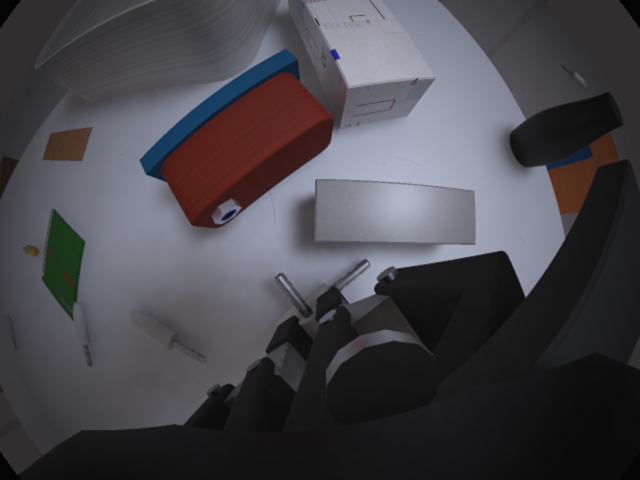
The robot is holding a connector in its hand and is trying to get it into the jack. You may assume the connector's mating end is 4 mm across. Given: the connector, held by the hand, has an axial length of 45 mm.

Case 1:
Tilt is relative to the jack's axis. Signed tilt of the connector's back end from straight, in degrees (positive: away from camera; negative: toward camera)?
+6°

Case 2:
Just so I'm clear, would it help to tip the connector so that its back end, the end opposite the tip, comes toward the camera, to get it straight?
Yes

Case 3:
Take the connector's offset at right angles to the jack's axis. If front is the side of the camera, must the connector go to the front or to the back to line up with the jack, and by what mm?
To the front, 2.8 mm.

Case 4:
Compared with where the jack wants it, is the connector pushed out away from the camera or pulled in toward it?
Pushed out

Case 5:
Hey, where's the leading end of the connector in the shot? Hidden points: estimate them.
(277, 274)

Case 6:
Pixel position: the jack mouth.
(228, 215)

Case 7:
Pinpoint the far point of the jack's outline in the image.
(229, 216)

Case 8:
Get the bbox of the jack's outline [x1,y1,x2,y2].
[223, 211, 234, 219]

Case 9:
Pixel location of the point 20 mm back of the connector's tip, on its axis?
(312, 319)

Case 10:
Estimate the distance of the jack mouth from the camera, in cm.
8.0 cm

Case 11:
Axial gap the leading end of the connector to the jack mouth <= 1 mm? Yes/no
No

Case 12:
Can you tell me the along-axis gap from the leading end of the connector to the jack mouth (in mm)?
25.3 mm

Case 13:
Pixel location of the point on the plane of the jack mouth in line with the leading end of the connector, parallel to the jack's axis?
(233, 214)

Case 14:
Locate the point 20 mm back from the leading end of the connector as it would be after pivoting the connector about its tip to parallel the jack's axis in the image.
(313, 321)

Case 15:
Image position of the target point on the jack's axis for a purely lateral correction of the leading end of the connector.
(273, 278)
